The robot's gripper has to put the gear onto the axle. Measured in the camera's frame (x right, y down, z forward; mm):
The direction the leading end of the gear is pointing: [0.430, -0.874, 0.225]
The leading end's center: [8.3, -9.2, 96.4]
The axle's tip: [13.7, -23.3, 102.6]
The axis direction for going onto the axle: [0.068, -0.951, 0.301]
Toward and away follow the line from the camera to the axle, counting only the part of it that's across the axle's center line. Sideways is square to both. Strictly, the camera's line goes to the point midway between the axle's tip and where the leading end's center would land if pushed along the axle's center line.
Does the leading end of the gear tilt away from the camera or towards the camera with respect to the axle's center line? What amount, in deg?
towards, 1.1°
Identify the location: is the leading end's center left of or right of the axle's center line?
left
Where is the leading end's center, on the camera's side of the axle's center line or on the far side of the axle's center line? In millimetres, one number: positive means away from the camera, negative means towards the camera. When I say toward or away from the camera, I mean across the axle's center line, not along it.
-2.0
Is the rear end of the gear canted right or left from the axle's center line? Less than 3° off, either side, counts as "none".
left
